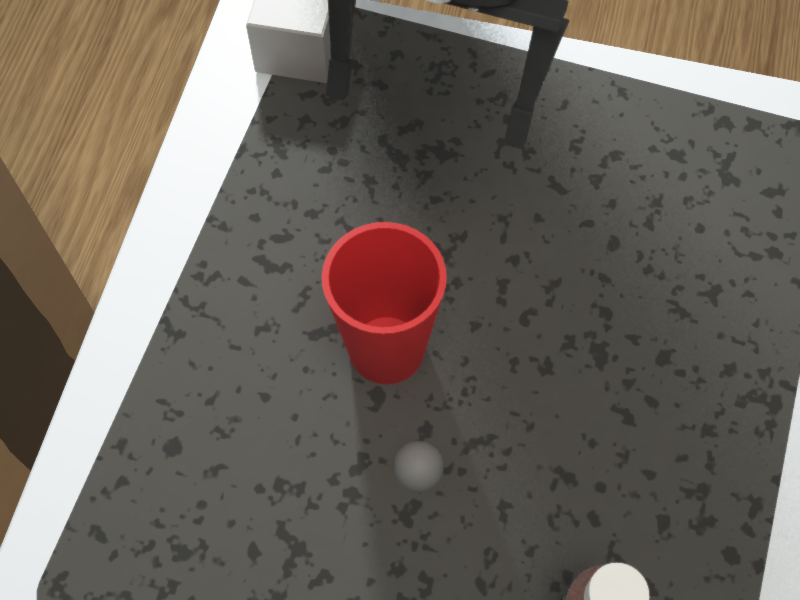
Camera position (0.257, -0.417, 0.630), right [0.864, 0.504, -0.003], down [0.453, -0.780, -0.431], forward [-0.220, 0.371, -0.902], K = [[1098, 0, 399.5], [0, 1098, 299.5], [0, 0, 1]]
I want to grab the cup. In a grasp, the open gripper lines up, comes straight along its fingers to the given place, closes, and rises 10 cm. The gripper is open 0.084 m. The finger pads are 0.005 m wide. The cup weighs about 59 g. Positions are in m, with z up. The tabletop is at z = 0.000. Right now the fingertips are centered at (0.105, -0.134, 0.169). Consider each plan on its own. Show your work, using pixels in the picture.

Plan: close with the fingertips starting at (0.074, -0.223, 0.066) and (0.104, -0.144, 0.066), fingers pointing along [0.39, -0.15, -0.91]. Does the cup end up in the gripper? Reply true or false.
Open fingertips: (296, 314) and (412, 233)
Their height above the table: 0.066 m
Way in: clear.
The fingers overlap it by 0.019 m from their tips.
They only catch its edge, so the first finger pushes it aside.
Answer: false

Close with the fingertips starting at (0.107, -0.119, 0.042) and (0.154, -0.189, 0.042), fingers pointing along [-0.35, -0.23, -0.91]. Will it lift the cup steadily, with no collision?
Open fingertips: (436, 223) and (447, 348)
Their height above the table: 0.042 m
Way in: clear.
Between the pads: nothing. They close 0.005 m to the side of it.
Answer: No.
